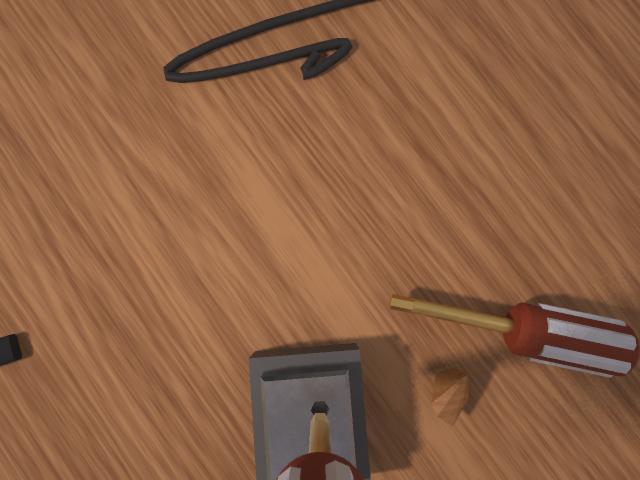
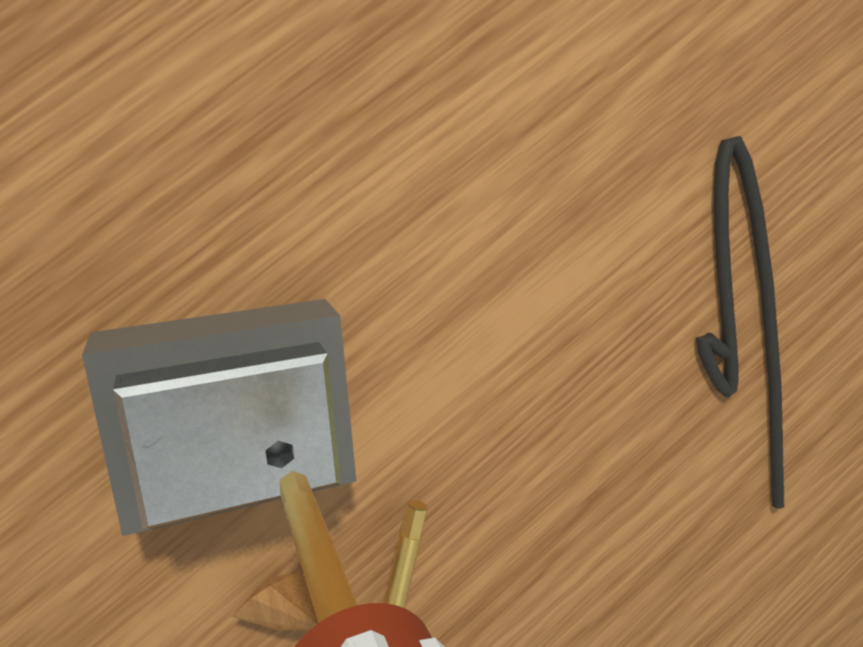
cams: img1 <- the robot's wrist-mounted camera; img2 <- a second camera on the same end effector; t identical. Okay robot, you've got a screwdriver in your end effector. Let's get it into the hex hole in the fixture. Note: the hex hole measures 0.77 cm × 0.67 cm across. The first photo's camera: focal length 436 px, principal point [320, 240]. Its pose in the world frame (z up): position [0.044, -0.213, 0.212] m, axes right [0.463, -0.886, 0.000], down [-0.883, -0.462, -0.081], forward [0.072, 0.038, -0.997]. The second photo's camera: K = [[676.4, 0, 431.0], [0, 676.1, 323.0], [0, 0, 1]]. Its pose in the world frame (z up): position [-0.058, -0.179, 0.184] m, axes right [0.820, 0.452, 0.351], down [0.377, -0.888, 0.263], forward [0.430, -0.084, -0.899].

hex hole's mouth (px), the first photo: [320, 409]
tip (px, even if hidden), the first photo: [319, 420]
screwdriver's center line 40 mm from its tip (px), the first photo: [319, 468]
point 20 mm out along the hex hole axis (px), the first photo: [320, 426]
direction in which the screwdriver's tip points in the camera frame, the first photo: [0.00, 0.08, 1.00]
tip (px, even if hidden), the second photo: [292, 483]
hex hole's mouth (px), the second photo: [280, 454]
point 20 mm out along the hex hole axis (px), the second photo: [293, 494]
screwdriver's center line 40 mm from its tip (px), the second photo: [331, 593]
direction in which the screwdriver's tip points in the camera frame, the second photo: [-0.35, -0.26, 0.90]
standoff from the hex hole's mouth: 15.3 mm
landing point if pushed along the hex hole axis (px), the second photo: [282, 453]
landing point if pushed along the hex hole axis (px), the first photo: [319, 408]
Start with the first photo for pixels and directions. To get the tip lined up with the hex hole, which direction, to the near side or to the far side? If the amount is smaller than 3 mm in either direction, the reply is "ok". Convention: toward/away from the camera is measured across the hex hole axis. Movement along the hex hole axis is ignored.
ok
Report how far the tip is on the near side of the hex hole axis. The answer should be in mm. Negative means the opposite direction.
0.6
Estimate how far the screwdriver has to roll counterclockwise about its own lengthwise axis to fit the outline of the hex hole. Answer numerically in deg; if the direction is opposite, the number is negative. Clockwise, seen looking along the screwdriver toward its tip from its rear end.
5
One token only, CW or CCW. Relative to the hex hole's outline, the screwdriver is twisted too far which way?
CW
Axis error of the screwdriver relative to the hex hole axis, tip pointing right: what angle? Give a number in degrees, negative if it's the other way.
0
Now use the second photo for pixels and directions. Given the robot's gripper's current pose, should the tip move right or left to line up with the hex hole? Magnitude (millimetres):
left, 0.6 mm
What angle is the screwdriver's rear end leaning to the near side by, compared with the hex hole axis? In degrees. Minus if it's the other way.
0
